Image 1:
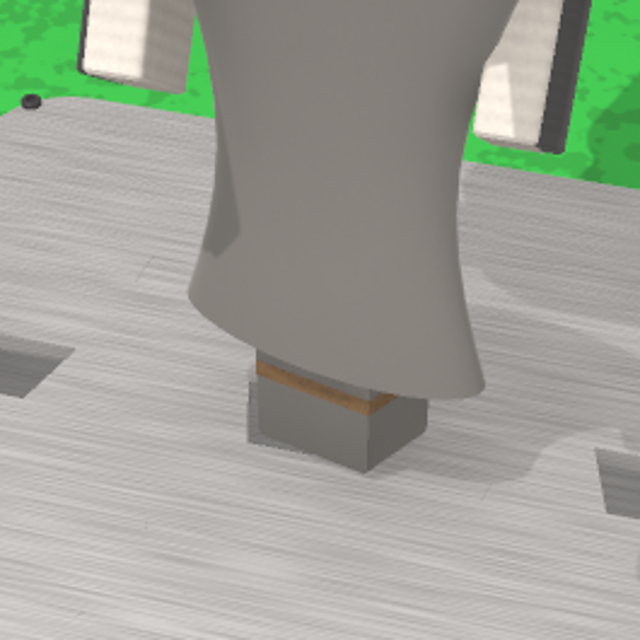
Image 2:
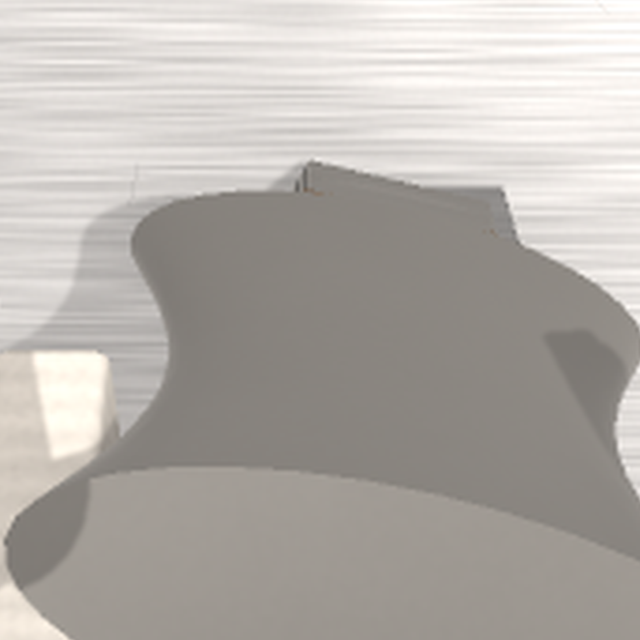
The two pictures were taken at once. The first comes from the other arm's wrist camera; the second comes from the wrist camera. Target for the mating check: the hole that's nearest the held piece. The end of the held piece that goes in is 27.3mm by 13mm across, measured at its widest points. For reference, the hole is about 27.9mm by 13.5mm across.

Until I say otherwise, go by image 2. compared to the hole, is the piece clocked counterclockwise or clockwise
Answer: clockwise

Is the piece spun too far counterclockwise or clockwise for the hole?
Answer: Clockwise

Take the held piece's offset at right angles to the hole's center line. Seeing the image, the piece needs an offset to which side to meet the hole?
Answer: The right

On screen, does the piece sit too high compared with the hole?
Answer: Yes

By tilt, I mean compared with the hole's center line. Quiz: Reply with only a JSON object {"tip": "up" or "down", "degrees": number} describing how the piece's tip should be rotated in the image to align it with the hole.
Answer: {"tip": "down", "degrees": 3}

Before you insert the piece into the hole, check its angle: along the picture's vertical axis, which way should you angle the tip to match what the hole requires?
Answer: Down

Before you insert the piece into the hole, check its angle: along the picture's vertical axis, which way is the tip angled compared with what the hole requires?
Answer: Up
